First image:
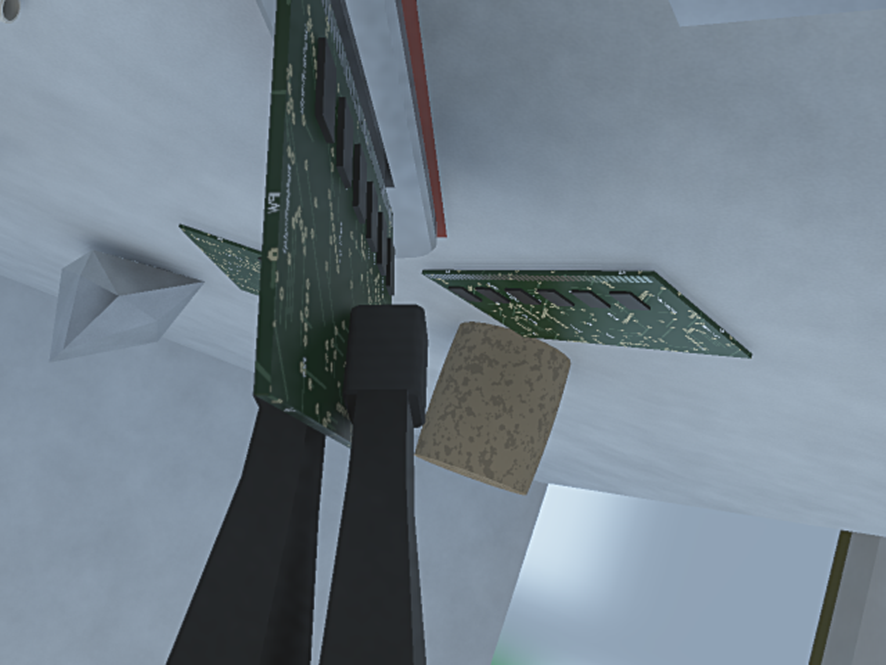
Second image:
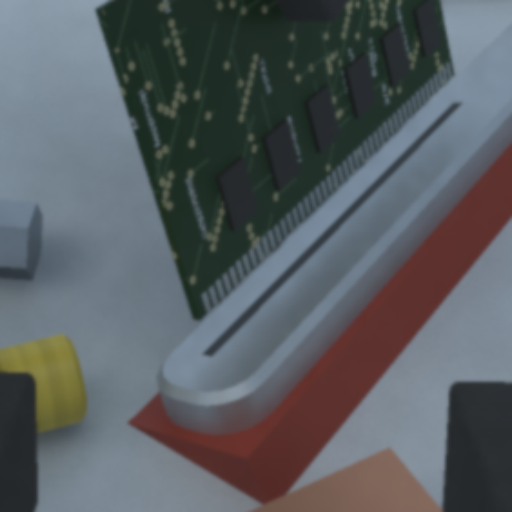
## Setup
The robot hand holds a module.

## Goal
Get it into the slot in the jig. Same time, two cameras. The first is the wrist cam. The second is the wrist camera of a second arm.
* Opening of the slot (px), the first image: (357,71)
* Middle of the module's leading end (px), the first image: (357,107)
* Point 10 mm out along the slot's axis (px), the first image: (355,124)
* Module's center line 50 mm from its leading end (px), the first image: (348,398)
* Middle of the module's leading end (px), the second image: (341,181)
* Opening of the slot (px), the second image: (349,212)
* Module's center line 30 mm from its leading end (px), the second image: (307,41)
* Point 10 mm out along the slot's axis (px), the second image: (338,167)
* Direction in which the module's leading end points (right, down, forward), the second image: [0.25, 0.88, 0.40]
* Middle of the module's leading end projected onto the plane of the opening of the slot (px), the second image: (348,212)
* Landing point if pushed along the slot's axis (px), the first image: (358,71)
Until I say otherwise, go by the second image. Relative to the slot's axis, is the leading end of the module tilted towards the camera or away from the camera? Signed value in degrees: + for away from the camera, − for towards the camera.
0
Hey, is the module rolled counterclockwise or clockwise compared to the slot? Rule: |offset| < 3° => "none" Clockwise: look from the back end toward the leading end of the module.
none
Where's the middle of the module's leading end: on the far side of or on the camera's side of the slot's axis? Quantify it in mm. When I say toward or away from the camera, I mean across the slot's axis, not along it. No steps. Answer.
0 mm
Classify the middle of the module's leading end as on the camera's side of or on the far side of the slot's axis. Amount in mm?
0 mm
